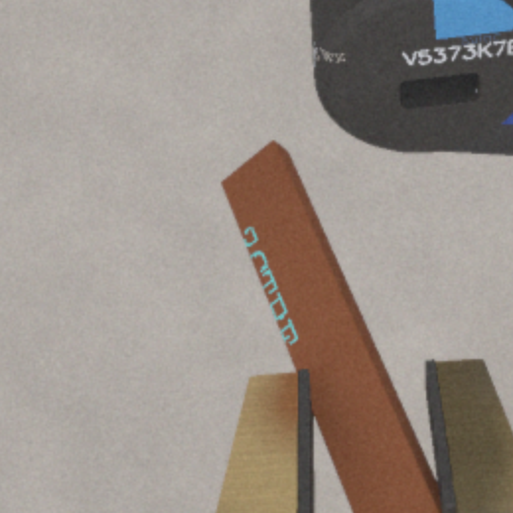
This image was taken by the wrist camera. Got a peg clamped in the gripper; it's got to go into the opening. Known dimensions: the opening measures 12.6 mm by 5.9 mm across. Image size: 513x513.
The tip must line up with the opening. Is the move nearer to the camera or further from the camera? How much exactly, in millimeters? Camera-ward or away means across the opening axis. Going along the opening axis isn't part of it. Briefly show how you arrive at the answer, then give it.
Tip at (254, 168), opening at (440, 91)
Gap along the axis ≈ 7.3 mm
Pushed straight in, it lands at (254, 132)
Its miss has a component of 30.4 px further from the camera
Scale that way ≈ 4.7 px/mm
Offset = 30.4 / 4.7 = 6.5 mm
Final answer: Nearer, 6.5 mm
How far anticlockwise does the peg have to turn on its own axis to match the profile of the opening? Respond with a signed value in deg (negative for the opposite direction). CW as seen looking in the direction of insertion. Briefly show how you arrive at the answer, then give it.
Across its tip, its midline runs from (228, 189) to (282, 146)
Matched to the opening, that would run from (220, 179) to (288, 156)
So it's rolled about 27° anticlockwise
Final answer: -27
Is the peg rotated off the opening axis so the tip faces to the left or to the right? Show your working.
Tip at (254, 168)
50 mm back along its center line: (366, 430)
If it were straight, that would be at (261, 457)
The difference has a component of 107.2 px to the right
At about 7.51 px/mm, that's 107.2 / 7.51 = 14.3 mm
Its tail end leans asin(14.3 / 50) = 17° that way, so its tip points to the left
Final answer: Left
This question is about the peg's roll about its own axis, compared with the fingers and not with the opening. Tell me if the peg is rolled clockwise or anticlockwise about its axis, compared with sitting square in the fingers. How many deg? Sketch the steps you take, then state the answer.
Across its tip, its midline runs from (228, 189) to (282, 146)
Square in the fingers, that would run from (220, 178) to (289, 158)
So it's rolled about 31° anticlockwise
Final answer: Anticlockwise, 31°
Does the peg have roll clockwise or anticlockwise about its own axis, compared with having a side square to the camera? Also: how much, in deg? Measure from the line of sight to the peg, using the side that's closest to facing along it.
Anticlockwise, 23°
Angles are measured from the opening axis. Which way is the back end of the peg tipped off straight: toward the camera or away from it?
The back end is tipped toward the camera.
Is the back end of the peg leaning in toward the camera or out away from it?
toward
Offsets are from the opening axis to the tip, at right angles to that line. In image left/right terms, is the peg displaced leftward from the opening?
Yes
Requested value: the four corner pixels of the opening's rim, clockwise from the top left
(397, 81), (480, 72), (481, 100), (401, 109)
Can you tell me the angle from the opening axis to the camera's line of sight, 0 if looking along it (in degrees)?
45°
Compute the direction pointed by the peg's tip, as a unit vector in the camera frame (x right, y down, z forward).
[-0.37, -0.82, 0.44]
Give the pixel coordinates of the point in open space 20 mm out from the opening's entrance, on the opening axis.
(453, 193)
